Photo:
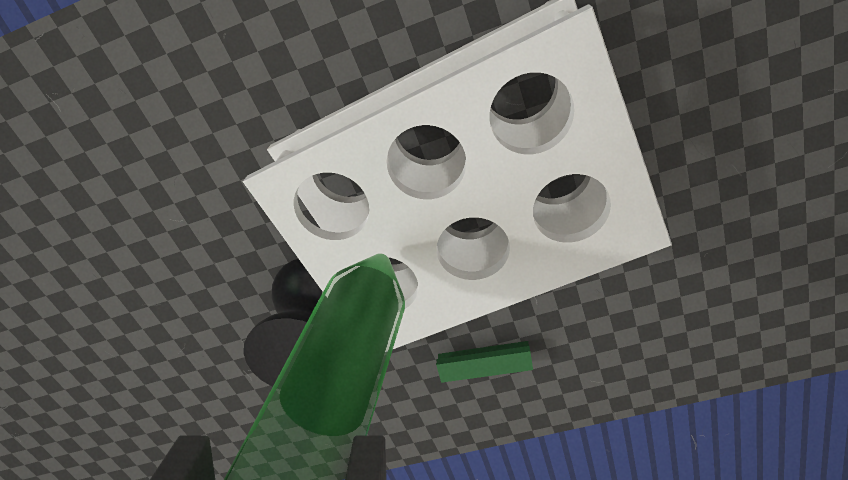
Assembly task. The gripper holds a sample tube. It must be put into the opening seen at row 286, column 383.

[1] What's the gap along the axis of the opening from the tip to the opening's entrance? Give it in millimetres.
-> 8.1 mm
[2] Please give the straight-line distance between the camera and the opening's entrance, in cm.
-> 20.4 cm
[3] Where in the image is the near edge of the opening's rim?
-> [388, 257]
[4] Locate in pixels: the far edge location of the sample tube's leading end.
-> [379, 268]
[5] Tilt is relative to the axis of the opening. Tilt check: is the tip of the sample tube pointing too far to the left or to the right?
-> right
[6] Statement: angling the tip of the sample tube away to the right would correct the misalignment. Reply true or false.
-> false
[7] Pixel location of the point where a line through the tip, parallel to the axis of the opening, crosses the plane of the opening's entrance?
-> [383, 248]
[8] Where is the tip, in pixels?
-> [381, 261]
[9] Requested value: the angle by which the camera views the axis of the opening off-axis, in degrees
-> 36°
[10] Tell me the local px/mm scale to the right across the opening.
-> 2.8
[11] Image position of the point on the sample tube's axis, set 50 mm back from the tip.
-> [339, 363]
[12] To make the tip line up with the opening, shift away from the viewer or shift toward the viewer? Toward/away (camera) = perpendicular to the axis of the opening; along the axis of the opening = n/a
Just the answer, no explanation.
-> Away
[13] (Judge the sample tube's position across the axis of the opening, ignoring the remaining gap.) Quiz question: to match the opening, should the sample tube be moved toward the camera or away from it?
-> Away from it
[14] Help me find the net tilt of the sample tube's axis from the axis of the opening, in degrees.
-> 7°
